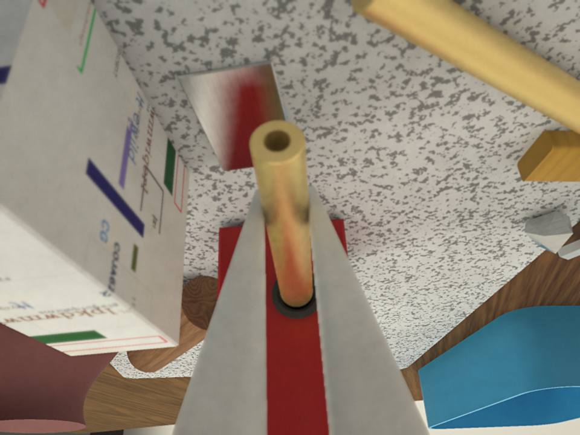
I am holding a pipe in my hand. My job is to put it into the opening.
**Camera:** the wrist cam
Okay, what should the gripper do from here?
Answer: It's lined up and straight, so guide it straight in.
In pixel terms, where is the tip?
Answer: (296, 291)
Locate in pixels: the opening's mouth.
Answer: (296, 292)
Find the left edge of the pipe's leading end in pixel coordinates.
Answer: (280, 293)
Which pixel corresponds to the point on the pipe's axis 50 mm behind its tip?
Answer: (287, 222)
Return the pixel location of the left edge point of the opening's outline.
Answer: (280, 295)
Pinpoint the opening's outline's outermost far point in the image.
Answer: (294, 277)
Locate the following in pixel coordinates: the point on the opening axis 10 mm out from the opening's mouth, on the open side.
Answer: (295, 282)
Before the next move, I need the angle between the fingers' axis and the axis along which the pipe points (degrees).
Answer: 71°
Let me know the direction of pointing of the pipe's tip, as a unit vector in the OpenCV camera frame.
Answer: [0.06, 0.49, 0.87]
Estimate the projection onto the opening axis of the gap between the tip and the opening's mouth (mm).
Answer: 1.7 mm
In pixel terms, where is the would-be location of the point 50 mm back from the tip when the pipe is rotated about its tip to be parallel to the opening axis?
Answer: (287, 222)
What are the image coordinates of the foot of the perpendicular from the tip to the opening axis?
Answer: (296, 291)
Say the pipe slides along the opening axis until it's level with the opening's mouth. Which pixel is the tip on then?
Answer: (296, 292)
